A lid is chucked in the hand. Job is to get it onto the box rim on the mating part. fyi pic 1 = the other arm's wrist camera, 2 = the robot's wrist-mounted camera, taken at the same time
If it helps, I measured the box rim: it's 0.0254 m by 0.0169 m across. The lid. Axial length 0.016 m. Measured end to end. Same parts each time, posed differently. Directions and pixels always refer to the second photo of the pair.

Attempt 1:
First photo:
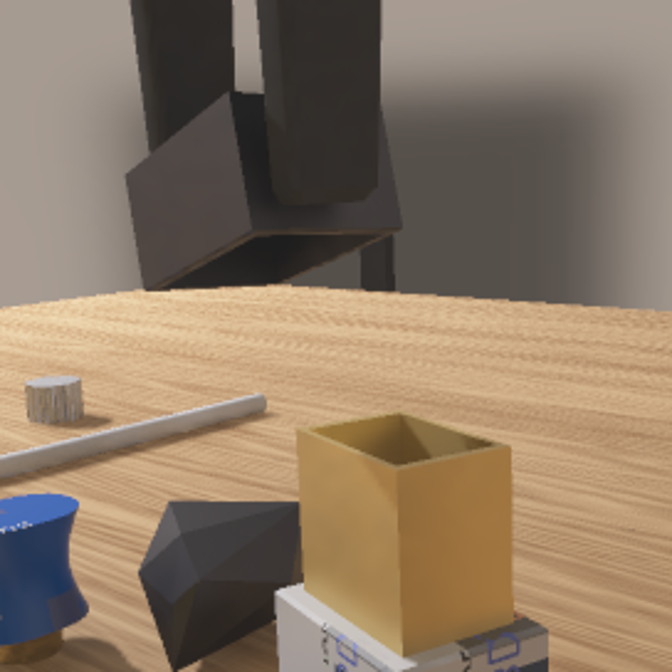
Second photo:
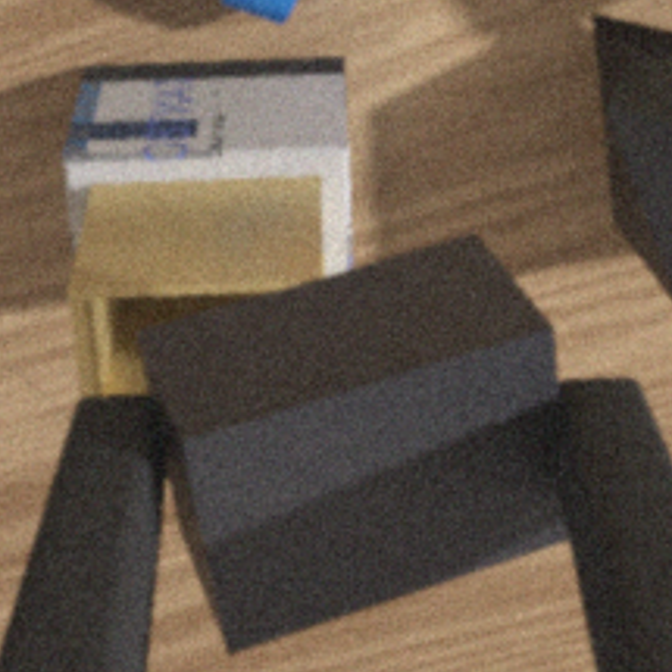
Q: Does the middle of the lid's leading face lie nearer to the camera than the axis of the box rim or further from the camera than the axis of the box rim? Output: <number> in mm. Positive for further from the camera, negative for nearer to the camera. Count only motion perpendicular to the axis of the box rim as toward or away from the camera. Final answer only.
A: -12.2

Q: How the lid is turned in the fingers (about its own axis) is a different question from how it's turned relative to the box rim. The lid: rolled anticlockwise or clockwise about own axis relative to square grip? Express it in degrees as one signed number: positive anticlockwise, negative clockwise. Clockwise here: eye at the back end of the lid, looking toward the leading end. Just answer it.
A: 6

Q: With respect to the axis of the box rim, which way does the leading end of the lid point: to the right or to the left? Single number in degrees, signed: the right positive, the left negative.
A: -17

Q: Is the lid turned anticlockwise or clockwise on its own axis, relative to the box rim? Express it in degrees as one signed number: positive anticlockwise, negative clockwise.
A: 6
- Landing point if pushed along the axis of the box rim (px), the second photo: [321, 256]
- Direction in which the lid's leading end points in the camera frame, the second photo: [-0.31, -0.44, 0.84]

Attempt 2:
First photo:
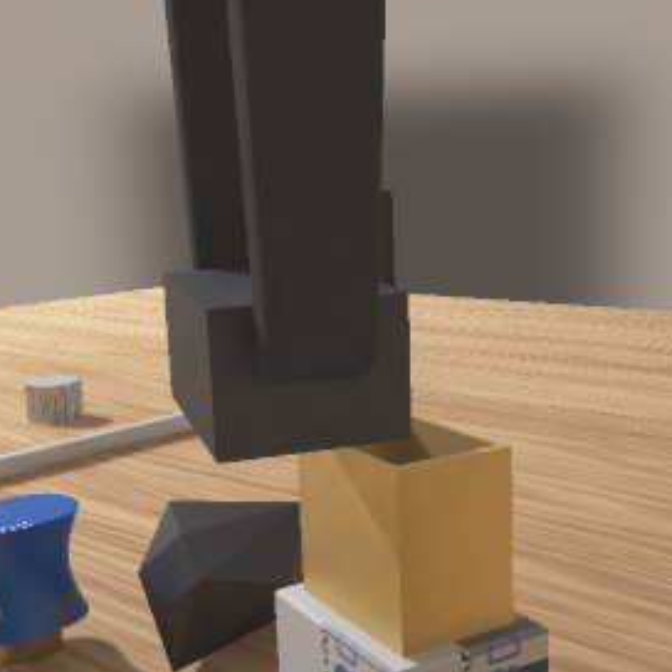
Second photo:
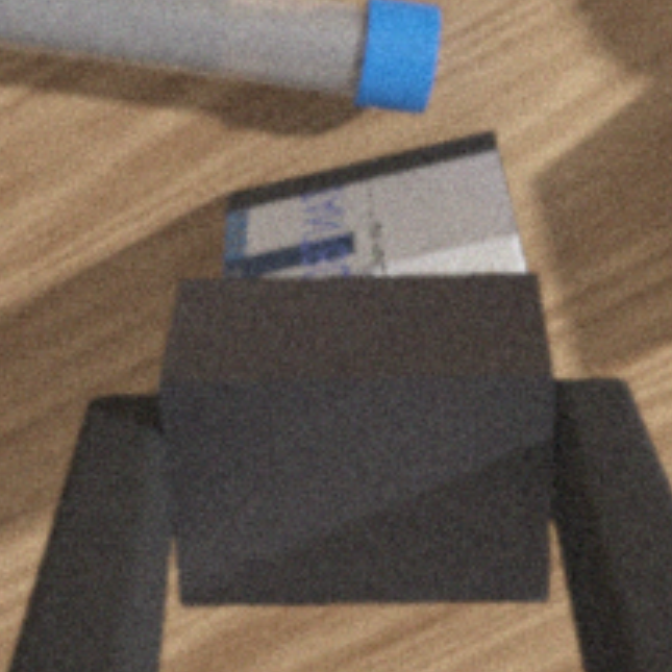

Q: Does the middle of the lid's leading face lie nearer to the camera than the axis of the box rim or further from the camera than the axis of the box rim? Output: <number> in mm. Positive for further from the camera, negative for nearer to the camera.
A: -16.3

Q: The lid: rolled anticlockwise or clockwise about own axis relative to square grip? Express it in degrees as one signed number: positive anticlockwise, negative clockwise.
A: 0

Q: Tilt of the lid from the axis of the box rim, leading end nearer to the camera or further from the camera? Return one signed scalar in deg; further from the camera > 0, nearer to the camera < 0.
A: 0

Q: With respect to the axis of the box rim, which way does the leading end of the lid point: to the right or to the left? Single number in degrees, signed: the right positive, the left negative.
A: 2

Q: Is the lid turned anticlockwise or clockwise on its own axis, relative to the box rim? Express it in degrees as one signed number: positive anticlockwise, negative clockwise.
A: -12
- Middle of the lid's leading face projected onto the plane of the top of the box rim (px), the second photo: [360, 351]
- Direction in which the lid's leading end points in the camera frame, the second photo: [0.03, -0.44, 0.90]

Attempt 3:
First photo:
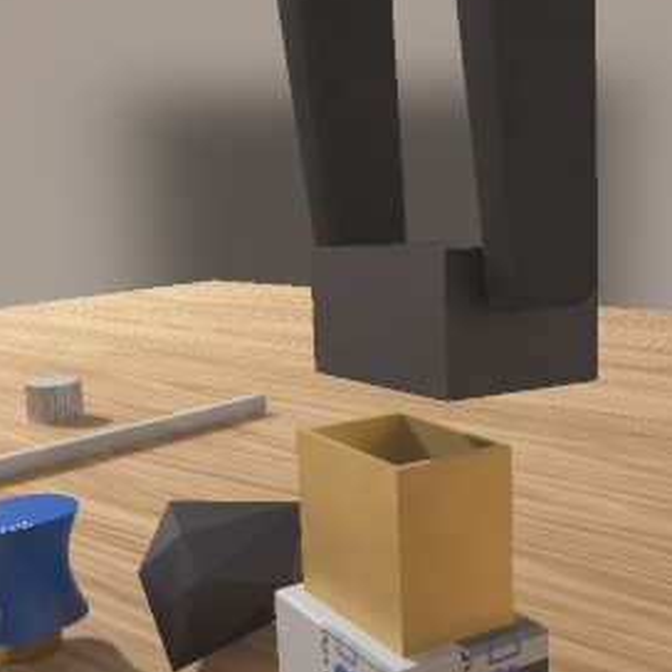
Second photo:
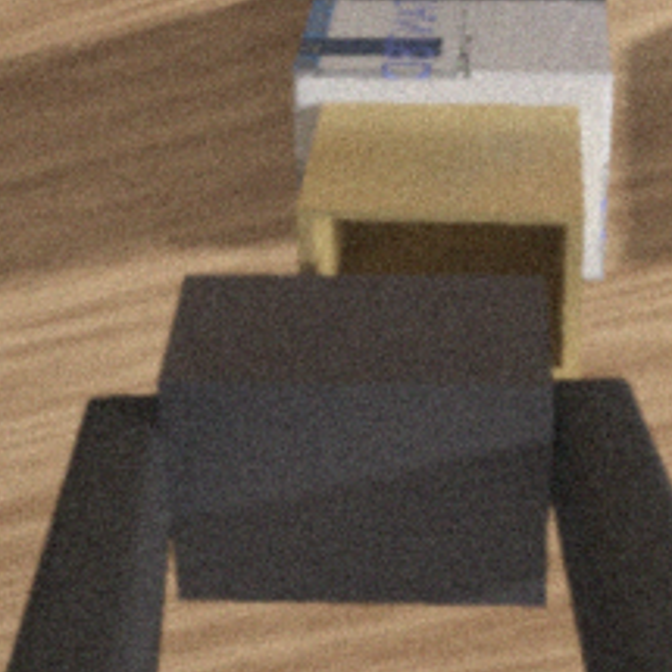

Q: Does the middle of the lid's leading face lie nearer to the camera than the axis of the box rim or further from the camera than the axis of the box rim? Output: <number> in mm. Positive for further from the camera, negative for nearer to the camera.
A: 4.6

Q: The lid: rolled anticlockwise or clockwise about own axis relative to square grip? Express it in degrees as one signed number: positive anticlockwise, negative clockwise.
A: 0

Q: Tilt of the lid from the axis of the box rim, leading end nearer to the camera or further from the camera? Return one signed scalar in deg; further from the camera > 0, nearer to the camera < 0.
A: -1

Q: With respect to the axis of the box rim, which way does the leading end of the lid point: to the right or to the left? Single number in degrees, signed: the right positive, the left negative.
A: -2

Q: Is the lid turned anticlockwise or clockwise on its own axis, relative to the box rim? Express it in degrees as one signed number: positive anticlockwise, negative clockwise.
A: 0
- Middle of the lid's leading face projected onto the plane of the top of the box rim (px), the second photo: [374, 330]
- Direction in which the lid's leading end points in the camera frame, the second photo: [0.06, -0.47, 0.88]

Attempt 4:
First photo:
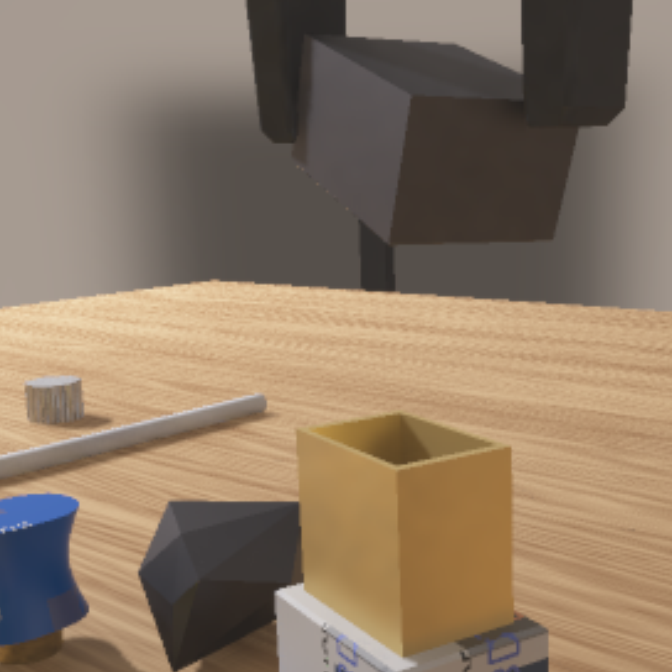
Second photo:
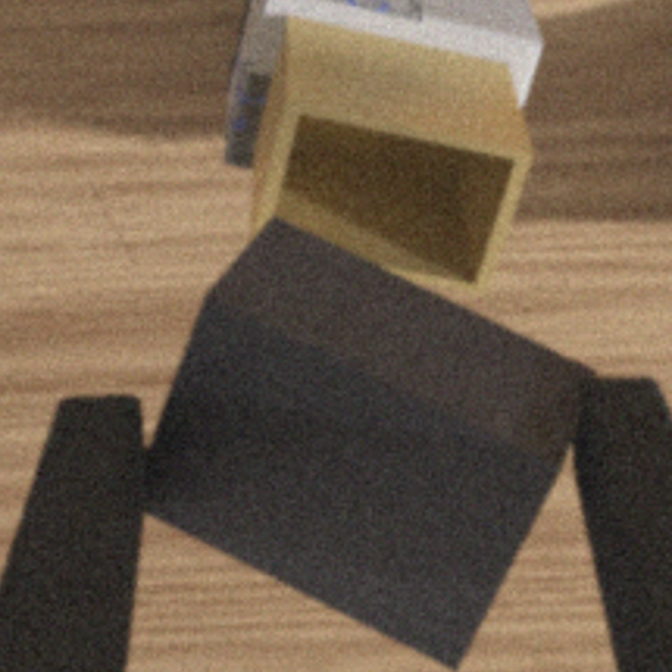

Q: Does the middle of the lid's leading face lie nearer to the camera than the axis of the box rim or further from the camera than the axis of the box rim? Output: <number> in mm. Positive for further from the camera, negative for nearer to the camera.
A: 2.7

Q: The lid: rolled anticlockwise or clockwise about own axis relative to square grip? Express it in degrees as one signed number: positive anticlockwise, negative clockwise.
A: -22

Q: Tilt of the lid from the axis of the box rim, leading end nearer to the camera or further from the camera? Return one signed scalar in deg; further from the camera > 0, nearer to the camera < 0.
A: 6

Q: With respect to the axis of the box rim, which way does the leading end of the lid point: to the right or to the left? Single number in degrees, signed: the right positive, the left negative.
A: 18

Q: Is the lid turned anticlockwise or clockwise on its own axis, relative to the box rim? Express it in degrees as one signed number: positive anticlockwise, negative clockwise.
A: -6
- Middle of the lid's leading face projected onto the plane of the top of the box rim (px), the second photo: [376, 226]
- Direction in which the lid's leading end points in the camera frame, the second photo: [0.30, -0.37, 0.88]

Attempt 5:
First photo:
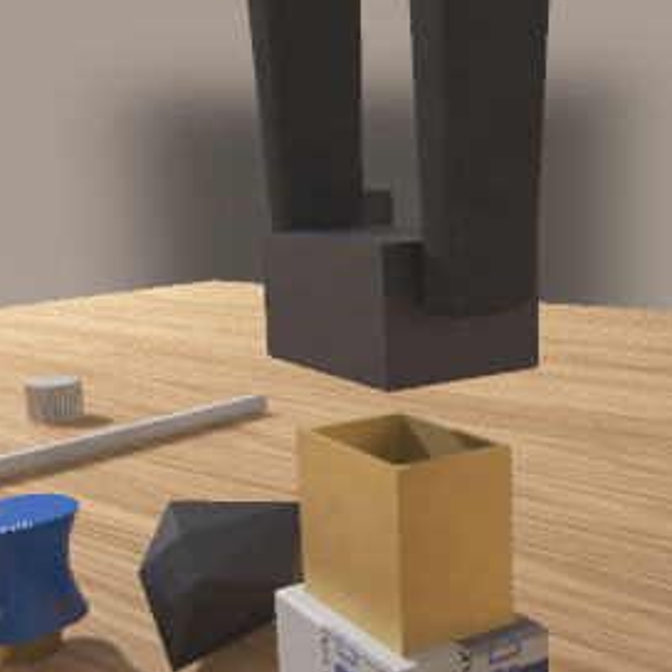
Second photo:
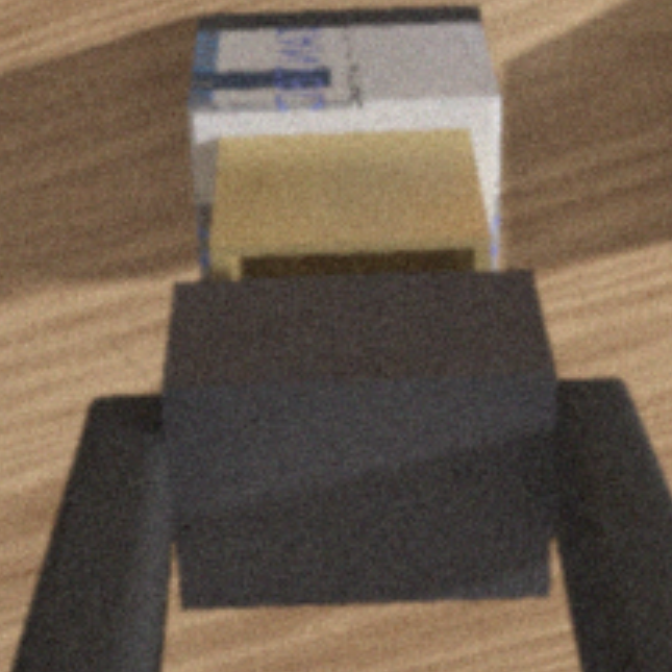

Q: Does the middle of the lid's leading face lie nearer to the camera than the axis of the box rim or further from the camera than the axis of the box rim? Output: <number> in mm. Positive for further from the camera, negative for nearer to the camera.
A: 0.0

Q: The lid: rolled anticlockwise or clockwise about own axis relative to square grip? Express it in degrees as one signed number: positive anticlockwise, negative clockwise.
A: 0

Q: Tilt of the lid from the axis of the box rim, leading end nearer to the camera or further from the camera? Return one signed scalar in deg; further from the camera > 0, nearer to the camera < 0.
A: 0

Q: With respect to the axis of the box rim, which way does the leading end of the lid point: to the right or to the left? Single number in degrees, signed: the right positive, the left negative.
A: 0

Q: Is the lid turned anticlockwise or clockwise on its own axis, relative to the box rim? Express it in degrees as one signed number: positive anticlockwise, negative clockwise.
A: 0
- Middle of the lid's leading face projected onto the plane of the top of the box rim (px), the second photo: [353, 323]
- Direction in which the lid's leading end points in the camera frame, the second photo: [-0.02, -0.45, 0.89]
